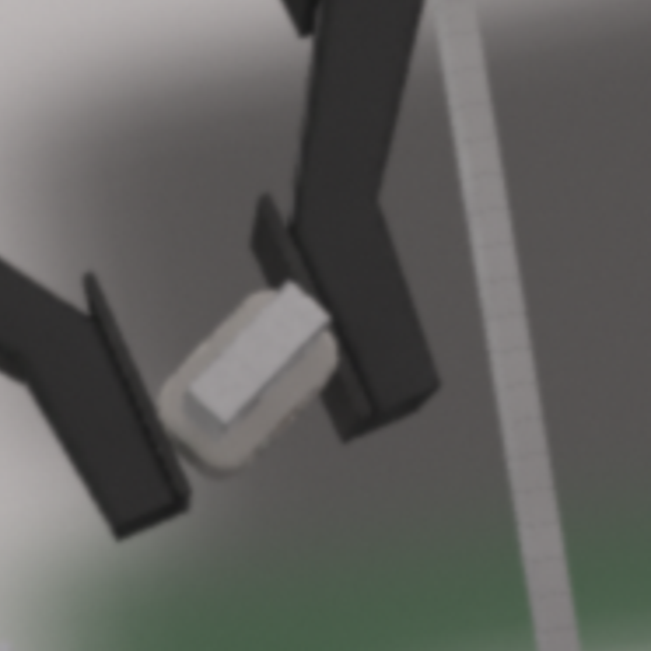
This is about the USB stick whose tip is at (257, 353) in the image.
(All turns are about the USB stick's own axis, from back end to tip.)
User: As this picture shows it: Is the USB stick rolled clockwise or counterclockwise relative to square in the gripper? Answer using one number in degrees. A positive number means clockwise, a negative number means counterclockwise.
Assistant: -22
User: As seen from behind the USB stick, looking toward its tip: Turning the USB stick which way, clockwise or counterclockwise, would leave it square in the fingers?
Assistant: counterclockwise
